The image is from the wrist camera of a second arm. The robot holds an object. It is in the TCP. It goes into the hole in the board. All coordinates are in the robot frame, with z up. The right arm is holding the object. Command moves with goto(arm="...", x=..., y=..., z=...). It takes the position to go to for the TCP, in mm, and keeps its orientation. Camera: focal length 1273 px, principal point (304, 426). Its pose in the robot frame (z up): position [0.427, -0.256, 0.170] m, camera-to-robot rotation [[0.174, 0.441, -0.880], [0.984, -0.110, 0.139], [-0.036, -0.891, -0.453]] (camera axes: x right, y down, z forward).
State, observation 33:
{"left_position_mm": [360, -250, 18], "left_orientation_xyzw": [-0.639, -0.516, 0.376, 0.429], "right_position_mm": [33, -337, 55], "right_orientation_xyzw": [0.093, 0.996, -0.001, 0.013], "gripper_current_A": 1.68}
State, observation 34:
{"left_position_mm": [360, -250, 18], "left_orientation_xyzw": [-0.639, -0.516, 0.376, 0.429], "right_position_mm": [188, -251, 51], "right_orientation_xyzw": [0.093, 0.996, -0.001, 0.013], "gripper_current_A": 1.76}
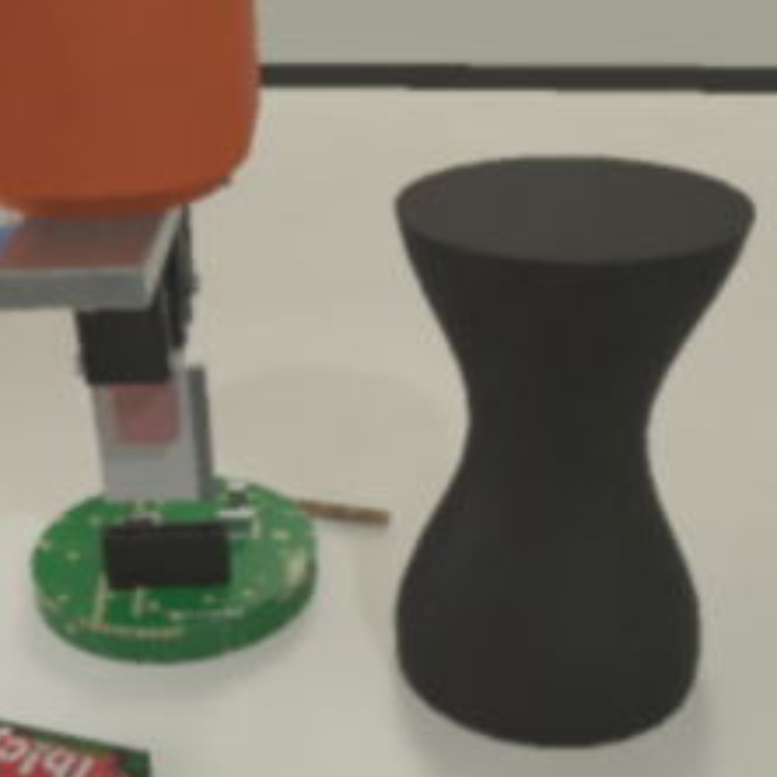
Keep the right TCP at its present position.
goto(arm="right", x=188, y=-251, z=51)
